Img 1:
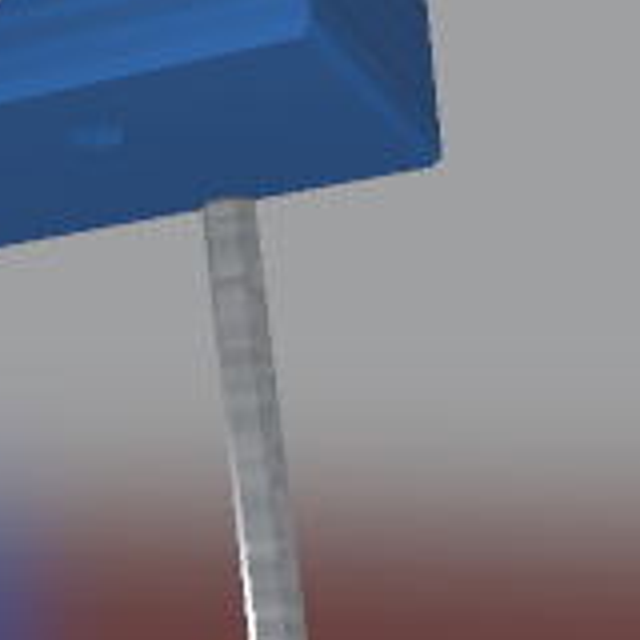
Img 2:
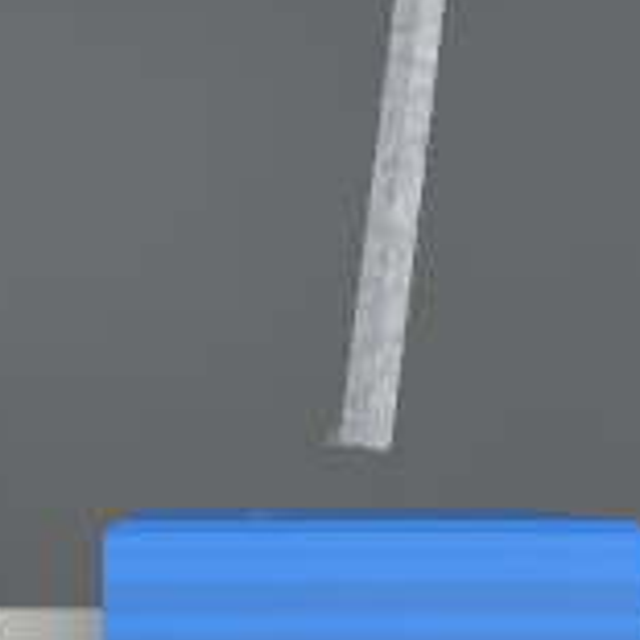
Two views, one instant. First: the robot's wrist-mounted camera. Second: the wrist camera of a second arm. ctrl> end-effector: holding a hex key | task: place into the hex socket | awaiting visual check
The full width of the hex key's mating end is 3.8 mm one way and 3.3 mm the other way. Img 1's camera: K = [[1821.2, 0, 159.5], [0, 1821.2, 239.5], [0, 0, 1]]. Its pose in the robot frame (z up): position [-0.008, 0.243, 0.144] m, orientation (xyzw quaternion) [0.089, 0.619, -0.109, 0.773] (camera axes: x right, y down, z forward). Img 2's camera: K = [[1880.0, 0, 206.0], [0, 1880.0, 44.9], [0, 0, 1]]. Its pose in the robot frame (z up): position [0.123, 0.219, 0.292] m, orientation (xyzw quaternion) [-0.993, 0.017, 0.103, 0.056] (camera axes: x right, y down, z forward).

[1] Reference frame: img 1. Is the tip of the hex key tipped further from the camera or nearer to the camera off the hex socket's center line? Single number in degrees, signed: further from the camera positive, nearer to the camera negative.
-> -8
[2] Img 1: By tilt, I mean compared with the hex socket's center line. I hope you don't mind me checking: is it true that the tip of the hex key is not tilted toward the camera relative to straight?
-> No
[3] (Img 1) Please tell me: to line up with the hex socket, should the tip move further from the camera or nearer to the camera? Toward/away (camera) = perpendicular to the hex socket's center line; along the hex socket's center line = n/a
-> Nearer
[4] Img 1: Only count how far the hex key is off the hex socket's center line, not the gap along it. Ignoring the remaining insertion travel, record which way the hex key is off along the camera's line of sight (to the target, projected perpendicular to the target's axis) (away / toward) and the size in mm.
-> Away, 3.3 mm
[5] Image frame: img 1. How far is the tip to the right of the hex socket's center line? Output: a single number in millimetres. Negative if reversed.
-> 8.4
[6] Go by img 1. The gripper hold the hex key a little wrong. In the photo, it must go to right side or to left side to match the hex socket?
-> Left side
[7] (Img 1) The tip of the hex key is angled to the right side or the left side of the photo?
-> It is angled to the left side.
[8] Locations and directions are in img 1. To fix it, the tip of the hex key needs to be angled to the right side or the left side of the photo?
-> It needs to be angled to the right side.
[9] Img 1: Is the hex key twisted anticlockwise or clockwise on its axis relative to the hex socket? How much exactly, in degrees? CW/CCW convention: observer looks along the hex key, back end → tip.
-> 3 deg clockwise
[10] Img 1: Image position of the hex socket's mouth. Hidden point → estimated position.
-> [97, 136]
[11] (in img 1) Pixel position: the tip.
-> [227, 201]
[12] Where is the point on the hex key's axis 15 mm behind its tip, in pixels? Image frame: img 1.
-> [253, 423]
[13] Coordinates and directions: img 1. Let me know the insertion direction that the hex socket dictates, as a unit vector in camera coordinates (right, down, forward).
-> [-0.05, -0.95, 0.30]
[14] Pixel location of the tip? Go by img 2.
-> [364, 449]
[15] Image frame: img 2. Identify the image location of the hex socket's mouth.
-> [271, 512]
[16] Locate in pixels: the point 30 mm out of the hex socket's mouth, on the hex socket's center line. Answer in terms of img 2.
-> [268, 42]
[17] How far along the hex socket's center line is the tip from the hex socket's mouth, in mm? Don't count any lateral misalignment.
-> 3.9 mm
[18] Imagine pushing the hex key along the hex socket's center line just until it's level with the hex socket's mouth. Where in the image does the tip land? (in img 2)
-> [365, 510]
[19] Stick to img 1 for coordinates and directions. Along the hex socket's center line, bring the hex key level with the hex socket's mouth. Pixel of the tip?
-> [224, 146]
